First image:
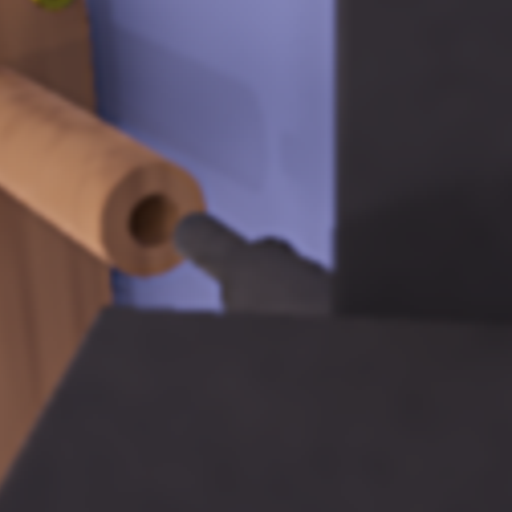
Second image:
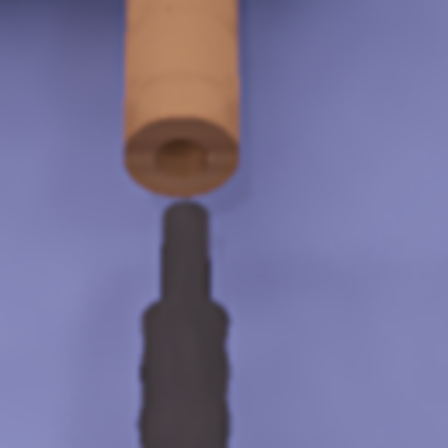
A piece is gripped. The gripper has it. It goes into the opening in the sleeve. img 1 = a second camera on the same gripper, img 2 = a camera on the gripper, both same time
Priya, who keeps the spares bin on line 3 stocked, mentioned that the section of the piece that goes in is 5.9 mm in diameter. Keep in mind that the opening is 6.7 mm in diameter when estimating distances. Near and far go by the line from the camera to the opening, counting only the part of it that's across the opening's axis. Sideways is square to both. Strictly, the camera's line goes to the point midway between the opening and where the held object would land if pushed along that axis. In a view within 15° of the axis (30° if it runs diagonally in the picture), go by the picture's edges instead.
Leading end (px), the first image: (195, 234)
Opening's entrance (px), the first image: (154, 220)
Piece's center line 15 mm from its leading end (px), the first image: (262, 282)
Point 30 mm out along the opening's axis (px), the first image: (299, 313)
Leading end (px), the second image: (185, 216)
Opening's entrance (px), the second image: (181, 159)
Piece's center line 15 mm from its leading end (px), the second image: (185, 322)
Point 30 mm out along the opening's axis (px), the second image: (180, 378)
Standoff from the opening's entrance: 7 mm
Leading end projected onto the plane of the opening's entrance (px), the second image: (186, 165)
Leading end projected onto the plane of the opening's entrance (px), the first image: (162, 214)

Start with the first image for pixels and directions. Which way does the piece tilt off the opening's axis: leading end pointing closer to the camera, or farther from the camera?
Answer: Farther

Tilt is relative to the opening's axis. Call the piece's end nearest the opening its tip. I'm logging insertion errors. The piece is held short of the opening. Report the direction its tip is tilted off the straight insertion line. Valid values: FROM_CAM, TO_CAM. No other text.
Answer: FROM_CAM
